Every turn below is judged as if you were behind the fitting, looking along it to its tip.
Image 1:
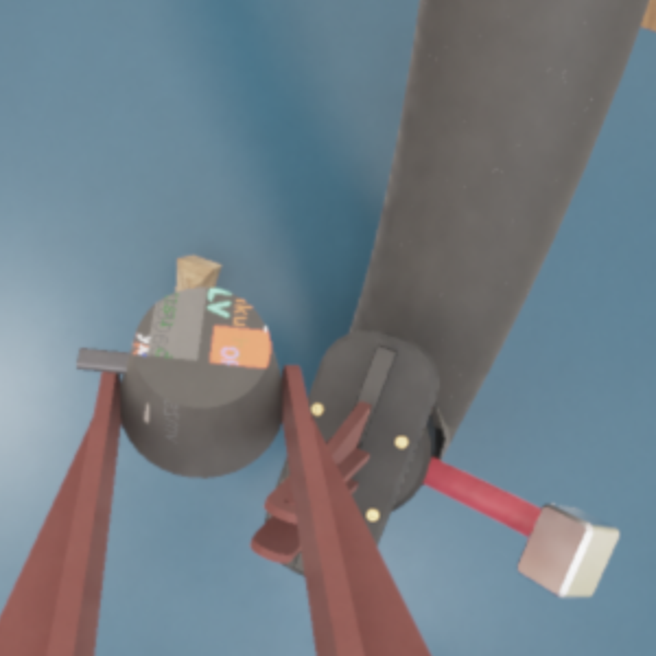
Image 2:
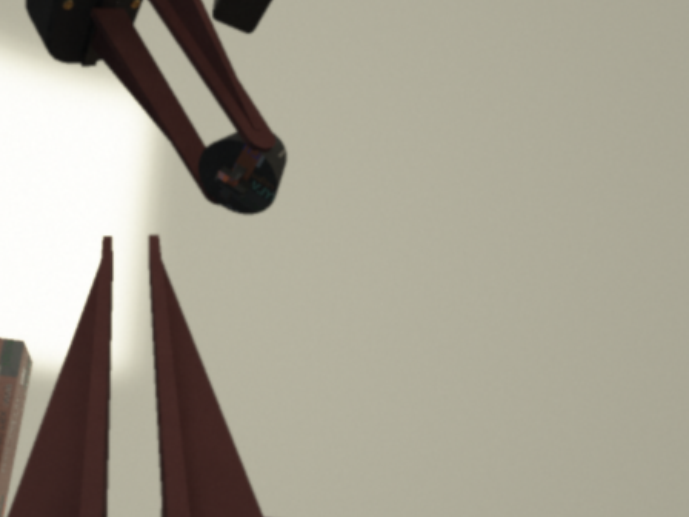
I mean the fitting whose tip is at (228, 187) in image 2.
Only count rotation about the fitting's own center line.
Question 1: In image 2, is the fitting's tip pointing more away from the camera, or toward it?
Toward
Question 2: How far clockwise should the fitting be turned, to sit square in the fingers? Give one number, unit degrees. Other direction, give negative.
-8
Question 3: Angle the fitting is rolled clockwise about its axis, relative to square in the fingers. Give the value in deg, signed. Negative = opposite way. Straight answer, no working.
8
